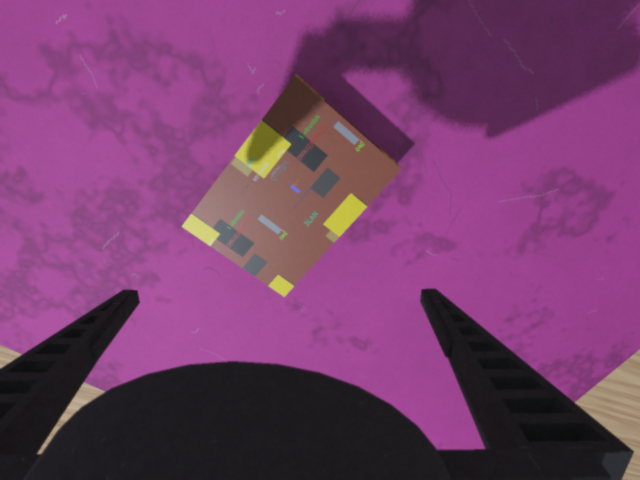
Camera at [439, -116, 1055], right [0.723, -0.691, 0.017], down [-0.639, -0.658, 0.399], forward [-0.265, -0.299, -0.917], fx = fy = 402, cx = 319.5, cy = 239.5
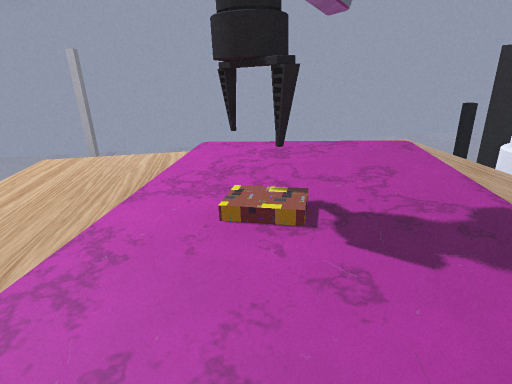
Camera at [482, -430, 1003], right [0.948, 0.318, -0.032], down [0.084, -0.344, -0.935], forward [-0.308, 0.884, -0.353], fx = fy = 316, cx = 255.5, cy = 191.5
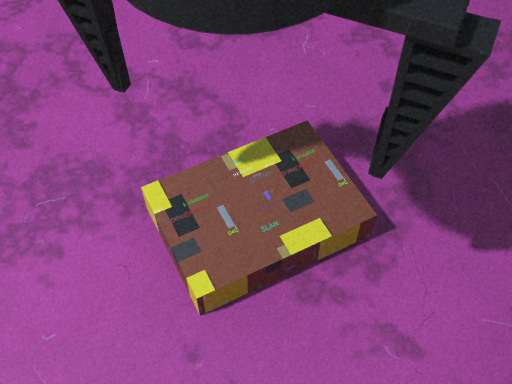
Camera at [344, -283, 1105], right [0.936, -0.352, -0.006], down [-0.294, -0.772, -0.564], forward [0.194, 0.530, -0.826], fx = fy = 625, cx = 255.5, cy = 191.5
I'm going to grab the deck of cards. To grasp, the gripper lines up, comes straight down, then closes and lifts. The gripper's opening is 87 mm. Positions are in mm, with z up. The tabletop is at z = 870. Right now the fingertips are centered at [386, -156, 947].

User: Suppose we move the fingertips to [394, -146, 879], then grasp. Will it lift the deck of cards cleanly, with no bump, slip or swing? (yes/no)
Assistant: yes

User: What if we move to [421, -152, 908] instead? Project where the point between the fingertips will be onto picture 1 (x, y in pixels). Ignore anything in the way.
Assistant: [348, 177]

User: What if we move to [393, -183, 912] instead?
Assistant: [348, 280]
